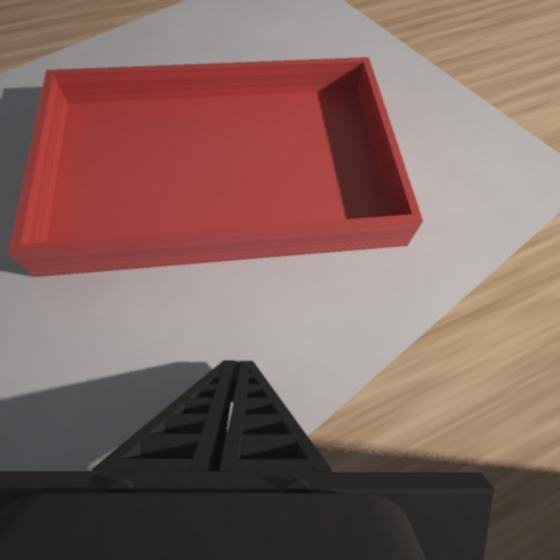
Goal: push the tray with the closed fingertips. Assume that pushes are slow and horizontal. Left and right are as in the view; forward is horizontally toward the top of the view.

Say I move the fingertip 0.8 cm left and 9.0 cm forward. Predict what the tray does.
It slides along with almost no turn.
